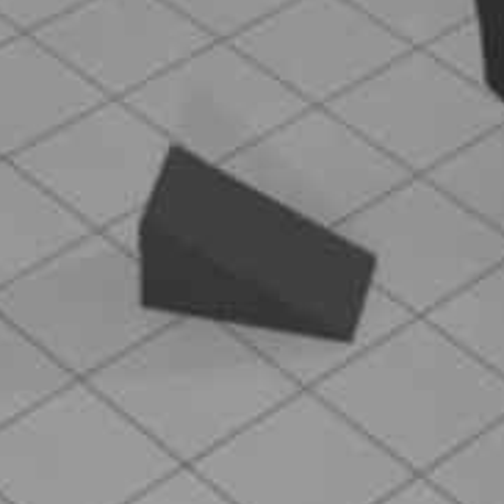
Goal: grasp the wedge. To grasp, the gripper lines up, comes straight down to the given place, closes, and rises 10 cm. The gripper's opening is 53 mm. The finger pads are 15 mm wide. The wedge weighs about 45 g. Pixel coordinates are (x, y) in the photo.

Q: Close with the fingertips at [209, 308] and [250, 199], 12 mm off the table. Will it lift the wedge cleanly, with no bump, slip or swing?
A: Yes
